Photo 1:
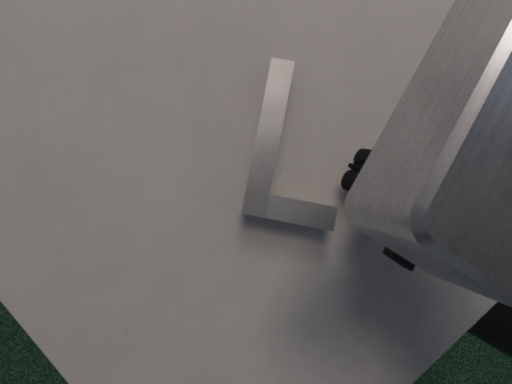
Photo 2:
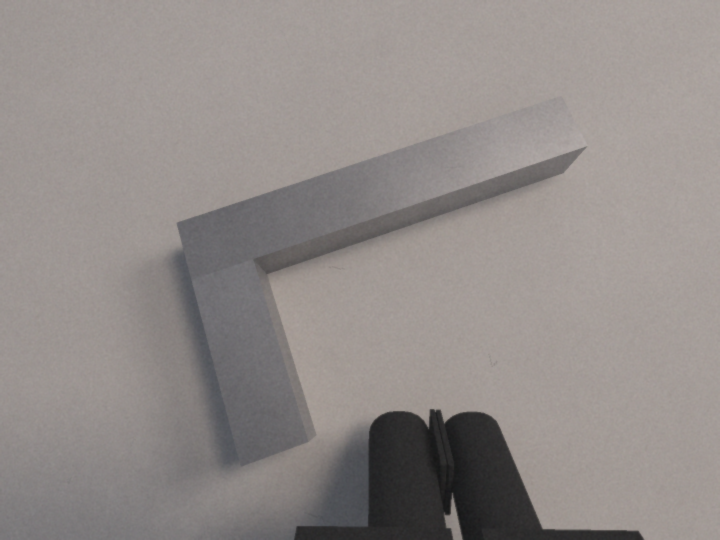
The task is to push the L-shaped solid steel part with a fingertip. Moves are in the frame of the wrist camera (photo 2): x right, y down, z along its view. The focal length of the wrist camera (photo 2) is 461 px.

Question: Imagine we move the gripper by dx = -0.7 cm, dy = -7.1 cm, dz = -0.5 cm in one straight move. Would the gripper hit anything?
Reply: No.

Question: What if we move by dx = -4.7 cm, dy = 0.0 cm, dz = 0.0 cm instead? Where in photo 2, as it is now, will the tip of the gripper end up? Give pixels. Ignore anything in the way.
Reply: (230, 431)

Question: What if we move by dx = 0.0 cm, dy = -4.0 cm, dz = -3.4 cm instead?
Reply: (468, 252)
